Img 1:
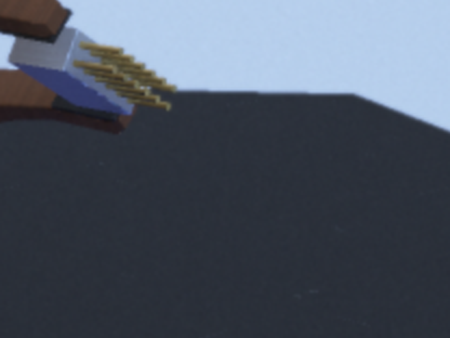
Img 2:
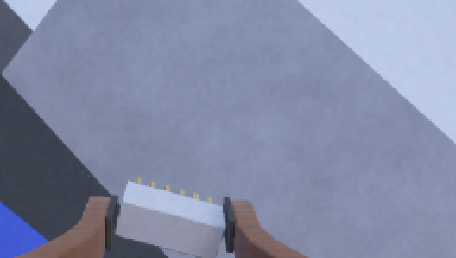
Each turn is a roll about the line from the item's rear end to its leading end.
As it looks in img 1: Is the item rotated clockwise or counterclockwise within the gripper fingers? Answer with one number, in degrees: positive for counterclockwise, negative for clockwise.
14
